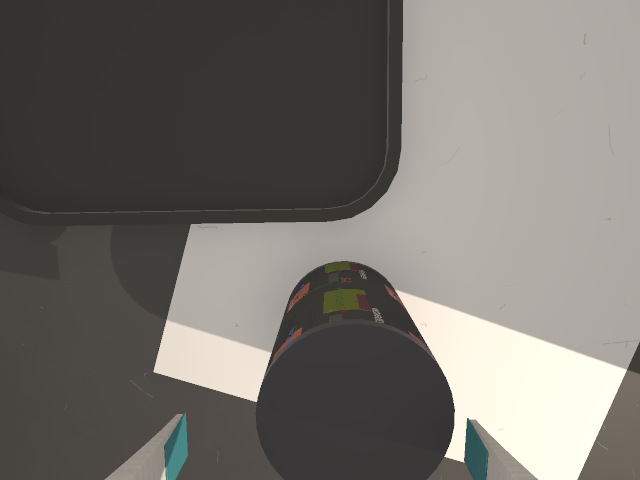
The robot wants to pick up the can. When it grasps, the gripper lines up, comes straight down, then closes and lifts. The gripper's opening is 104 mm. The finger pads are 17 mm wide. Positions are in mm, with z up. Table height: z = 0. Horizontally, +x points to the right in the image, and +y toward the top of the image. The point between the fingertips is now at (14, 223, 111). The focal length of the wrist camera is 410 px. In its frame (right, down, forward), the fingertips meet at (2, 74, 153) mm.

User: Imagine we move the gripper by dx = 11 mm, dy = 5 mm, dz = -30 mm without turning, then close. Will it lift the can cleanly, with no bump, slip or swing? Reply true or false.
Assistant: true

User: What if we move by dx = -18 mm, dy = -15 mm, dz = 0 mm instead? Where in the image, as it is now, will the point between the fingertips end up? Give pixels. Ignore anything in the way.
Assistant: (278, 473)

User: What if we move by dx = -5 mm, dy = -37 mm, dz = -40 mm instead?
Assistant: (316, 454)

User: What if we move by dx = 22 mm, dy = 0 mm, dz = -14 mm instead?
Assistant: (379, 416)

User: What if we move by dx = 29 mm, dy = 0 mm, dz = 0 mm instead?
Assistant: (402, 437)
